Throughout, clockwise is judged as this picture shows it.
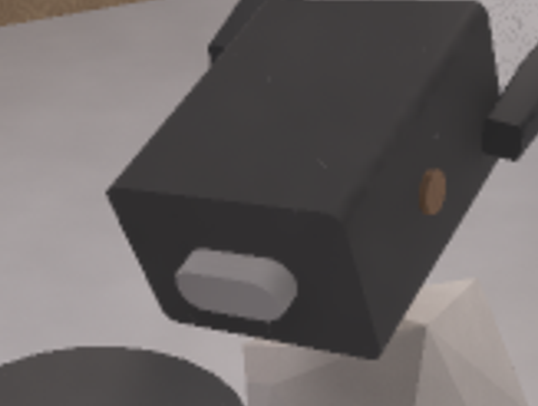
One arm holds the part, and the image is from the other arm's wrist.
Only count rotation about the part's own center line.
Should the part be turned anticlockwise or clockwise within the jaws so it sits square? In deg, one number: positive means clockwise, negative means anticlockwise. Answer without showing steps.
13
